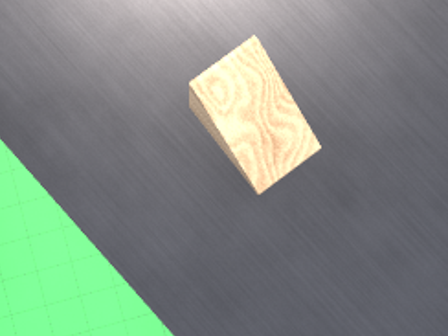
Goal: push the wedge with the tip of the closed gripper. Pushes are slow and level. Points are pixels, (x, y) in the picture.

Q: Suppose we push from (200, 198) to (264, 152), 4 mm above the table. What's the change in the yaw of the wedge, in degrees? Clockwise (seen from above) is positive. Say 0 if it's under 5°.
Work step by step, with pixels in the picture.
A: In the picture, it goes mostly right.
The center of mass is at (245, 107). Projected to the push's height, it's at (245, 112).
The push's line passes below the center of mass.
Pushing right, below the center of mass, turns it counterclockwise.
Answer: -42
